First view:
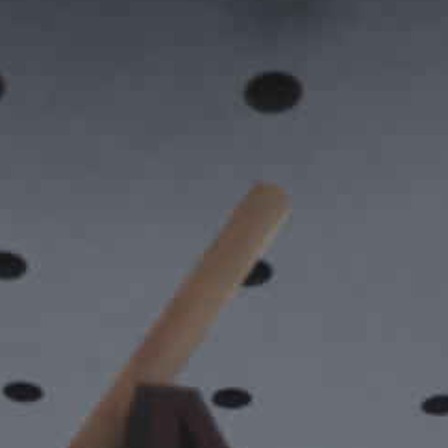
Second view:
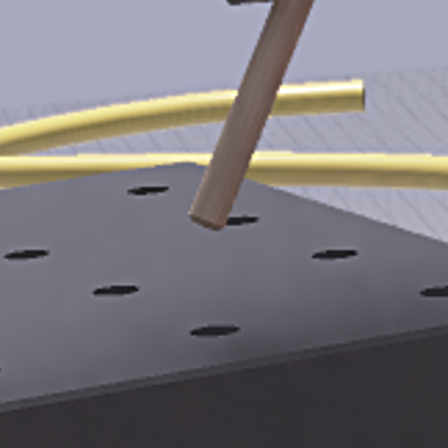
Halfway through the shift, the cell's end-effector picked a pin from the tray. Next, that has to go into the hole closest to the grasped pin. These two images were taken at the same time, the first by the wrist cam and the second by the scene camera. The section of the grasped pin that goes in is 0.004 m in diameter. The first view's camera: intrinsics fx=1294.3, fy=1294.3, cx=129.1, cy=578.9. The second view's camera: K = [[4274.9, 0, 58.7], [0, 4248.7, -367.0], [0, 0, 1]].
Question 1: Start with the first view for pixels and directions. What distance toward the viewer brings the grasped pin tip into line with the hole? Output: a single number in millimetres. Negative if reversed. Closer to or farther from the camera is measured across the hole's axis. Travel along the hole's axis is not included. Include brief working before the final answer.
The first view: leading end at x=273, y=195, hole at x=273, y=93
The second view: leading end at x=204, y=226, hole at x=214, y=330
Let g be the gap along the axis, d the offset away from the first view's camera, and s the offset to the right in the first view
s ≈ 0.0 mm
In the first view it looks 8.4 mm out along the axis: 0.73 g + 0.68 d = 8.4
In the second view it looks 10.9 mm out along the axis: 0.98 g + 0.19 d - 0.1 s = 10.9
Solving: g = 11.0 mm, d = 0.5 mm
Answer: +0.5
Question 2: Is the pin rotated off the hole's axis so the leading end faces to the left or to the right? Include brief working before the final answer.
Leading end at x=273, y=195
20 mm back along its center line: x=156, y=364
If it were straight, that would be at x=274, y=394
The difference has a component of 118.3 px to the left
At about 12.24 px/mm, that's 118.3 / 12.24 = 9.7 mm
Its tail end leans asin(9.7 / 20) = 29° that way, so its leading end points to the right
Answer: Right
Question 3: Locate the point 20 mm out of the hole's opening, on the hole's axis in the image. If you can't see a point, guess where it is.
x=274, y=278
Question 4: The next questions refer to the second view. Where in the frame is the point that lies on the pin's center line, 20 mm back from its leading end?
x=274, y=49
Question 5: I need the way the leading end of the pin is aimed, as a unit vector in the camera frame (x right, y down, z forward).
[-0.37, 0.92, -0.14]
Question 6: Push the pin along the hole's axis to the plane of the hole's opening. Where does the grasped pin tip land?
x=212, y=330
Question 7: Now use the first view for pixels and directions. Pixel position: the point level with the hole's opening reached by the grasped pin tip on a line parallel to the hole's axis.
x=272, y=96
